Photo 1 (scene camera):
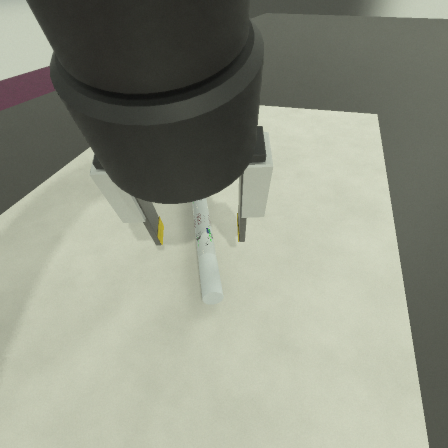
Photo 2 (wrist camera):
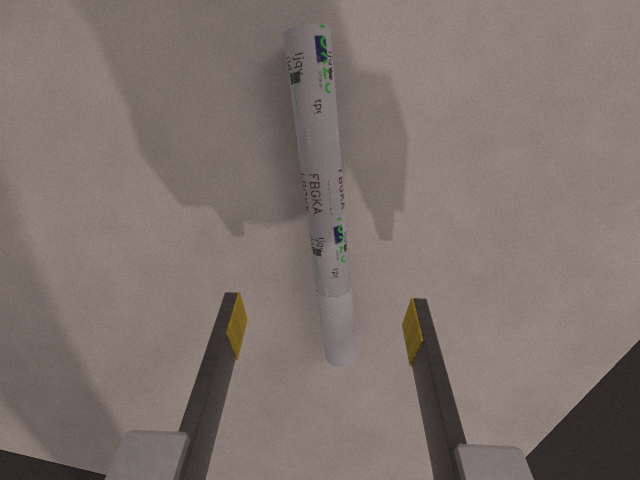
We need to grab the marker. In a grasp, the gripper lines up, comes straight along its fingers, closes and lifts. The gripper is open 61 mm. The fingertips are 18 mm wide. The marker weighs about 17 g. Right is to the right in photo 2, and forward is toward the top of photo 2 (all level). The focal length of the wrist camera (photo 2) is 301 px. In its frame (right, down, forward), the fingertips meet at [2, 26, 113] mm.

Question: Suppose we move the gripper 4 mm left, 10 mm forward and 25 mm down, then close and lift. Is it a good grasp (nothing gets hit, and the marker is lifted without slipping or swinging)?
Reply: Yes
